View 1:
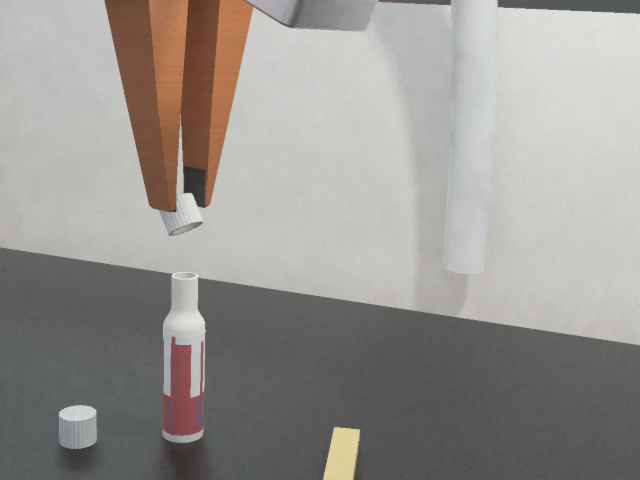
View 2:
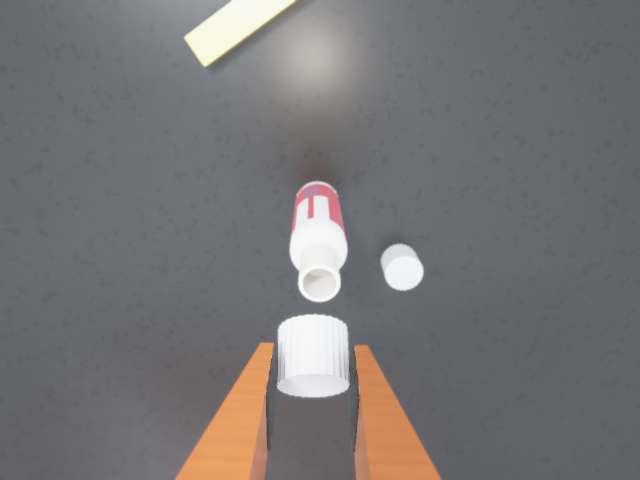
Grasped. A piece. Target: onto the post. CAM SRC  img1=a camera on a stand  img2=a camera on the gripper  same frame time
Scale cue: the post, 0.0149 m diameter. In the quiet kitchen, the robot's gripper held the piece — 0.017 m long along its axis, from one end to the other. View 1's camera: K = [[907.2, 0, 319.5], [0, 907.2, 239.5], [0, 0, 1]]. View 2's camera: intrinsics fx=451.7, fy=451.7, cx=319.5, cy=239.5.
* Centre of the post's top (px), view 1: [184, 275]
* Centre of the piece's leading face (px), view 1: [186, 228]
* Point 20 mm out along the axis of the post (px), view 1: [185, 241]
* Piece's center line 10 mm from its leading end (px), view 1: [179, 212]
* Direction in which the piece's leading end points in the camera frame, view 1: [0.38, 0.92, -0.11]
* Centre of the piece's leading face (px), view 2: [312, 329]
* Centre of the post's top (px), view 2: [319, 283]
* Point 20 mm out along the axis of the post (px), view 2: [320, 312]
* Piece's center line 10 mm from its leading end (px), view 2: [313, 361]
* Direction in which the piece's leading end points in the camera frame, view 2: [-0.01, -0.81, 0.58]
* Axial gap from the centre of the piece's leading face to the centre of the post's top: 26.5 mm
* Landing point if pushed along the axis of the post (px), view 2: [313, 288]
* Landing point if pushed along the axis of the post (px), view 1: [185, 273]
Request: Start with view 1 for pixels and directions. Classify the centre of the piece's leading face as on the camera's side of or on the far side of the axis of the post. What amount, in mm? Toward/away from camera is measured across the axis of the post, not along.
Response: 3.1 mm to the far side
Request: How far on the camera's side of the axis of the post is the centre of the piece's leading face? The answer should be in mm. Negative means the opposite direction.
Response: -3.1
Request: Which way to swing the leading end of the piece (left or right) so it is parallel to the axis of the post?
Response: Left
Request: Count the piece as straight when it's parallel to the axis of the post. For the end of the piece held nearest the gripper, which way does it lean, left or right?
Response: left
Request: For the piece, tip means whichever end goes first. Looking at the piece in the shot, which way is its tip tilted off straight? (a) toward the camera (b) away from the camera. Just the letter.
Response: a
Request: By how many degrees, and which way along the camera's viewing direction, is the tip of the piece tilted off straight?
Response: 25° toward the camera
